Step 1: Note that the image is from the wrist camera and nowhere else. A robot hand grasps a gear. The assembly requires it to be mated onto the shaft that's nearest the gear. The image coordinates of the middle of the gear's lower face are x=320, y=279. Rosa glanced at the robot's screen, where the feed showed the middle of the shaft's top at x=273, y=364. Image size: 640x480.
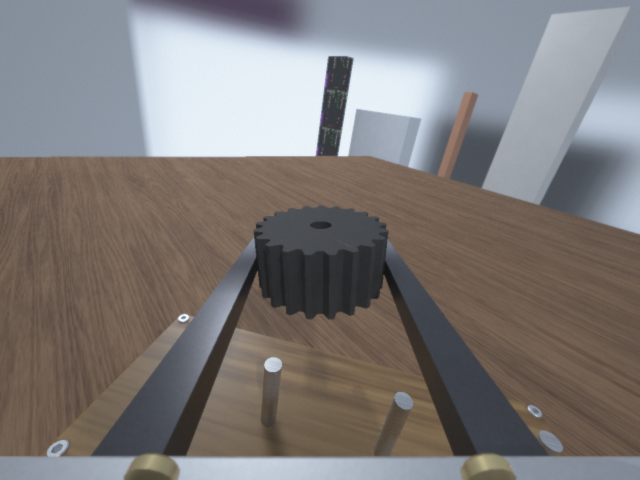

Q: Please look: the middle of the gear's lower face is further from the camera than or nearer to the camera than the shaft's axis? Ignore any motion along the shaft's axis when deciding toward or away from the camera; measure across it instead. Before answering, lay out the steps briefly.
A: Leading end at x=320, y=279, shaft at x=273, y=364
Gap along the axis ≈ 35.4 mm
Pushed straight on, it lands at x=309, y=346
Its miss has a component of 21.7 px further from the camera
Scale that way ≈ 1.97 px/mm
Offset = 21.7 / 1.97 = 11.0 mm
=> Further
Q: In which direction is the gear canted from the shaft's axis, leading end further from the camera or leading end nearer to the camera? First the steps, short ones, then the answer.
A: Leading end at x=320, y=279
20 mm back along its center line: x=320, y=230
If it were straight, that would be at x=328, y=231
The difference has a component of 0.8 px further from the camera
At about 1.18 px/mm, that's 0.8 / 1.18 = 0.7 mm
Its tail end leans asin(0.7 / 20) = 2° that way, so its leading end points nearer to the camera
=> Nearer
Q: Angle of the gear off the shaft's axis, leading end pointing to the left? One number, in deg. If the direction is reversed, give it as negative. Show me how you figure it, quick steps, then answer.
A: Leading end at x=320, y=279
20 mm back along its center line: x=320, y=230
If it were straight, that would be at x=328, y=231
The difference has a component of 7.8 px to the left
At about 2.86 px/mm, that's 7.8 / 2.86 = 2.7 mm
Its tail end leans asin(2.7 / 20) = 8° that way, so its leading end points to the right
=> -8
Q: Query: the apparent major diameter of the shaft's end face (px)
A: 18 px
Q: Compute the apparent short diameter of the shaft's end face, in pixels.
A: 15 px
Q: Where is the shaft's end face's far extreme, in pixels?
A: x=274, y=357
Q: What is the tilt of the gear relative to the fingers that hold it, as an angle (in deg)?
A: 90°
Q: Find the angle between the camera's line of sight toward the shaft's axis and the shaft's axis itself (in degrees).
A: 39°
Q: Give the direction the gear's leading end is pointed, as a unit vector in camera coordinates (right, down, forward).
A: [0.00, 0.91, 0.41]
